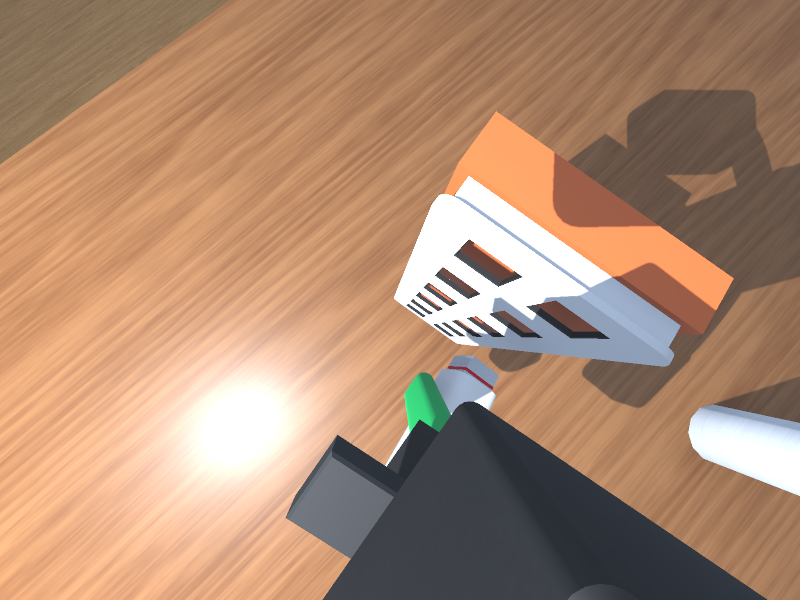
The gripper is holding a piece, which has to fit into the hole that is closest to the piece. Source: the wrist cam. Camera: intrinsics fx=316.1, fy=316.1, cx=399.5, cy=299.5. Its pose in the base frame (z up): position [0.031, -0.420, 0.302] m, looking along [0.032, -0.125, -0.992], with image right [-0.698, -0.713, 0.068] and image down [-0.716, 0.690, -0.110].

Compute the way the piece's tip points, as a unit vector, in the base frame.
[0.21, -0.96, -0.21]
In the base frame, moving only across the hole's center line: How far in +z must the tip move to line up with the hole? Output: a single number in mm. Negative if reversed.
-8.1
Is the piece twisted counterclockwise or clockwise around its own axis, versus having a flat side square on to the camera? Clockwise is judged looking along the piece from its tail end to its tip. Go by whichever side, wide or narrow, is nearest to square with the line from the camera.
Clockwise
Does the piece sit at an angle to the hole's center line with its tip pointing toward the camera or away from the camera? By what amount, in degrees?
Away, 10.9°
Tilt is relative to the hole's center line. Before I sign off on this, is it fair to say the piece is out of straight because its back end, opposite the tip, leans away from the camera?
No
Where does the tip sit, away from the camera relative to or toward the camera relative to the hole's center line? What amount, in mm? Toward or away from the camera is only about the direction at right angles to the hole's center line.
Unclear from this view: somewhere between 11.0 mm toward and 1.0 mm toward. A closer look or another angle would help.
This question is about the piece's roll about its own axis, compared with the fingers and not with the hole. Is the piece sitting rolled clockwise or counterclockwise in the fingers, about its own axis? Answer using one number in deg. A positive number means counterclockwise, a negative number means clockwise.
-7.5
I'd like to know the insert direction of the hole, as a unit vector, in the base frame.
[0.18, -0.98, 0.00]
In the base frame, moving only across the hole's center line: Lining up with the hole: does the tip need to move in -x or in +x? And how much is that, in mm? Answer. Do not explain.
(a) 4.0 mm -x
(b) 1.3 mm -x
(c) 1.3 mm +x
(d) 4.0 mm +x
d
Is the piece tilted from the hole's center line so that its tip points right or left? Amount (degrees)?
Left, 5.2°
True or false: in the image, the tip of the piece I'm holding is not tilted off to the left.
False
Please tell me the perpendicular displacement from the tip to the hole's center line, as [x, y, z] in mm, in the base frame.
[4.0, 0.7, -8.1]
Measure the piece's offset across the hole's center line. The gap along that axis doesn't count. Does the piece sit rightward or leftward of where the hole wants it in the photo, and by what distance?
Rightward, 6.1 mm
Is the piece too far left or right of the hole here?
right
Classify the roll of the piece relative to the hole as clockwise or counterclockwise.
Clockwise
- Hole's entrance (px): (484, 327)
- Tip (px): (476, 364)
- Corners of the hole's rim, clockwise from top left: (466, 318), (476, 316), (505, 336), (492, 336)
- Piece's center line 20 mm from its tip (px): (456, 403)
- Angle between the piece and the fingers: 69.9°
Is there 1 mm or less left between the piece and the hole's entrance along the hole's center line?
No
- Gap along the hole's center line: 18.6 mm
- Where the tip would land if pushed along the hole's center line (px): (497, 331)
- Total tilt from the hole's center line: 12.0°
